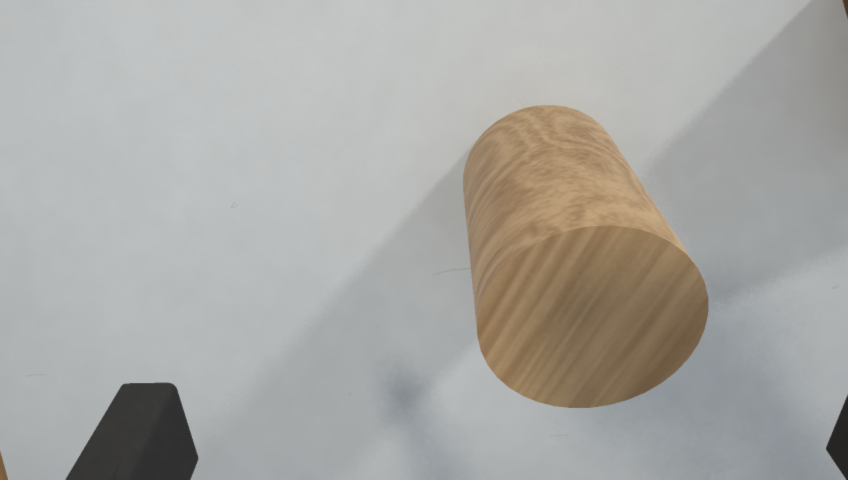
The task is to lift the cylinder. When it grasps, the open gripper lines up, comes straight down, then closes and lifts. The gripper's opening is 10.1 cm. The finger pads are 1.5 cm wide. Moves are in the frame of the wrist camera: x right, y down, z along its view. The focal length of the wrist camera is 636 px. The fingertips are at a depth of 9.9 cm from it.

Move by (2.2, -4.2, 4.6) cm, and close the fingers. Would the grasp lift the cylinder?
No.

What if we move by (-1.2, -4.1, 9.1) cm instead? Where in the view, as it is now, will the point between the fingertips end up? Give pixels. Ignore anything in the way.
(429, 195)

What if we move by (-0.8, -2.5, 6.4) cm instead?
(445, 248)

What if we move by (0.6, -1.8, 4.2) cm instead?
(510, 284)

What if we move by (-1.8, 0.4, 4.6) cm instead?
(405, 376)

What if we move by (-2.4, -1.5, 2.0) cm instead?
(368, 309)

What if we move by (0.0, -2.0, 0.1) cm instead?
(508, 289)
